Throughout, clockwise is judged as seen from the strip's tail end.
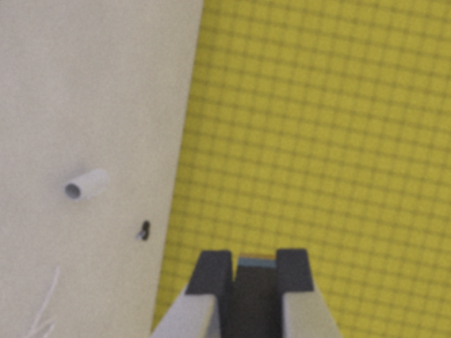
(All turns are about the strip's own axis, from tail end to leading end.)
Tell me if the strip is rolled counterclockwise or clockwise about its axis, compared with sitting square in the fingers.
Clockwise
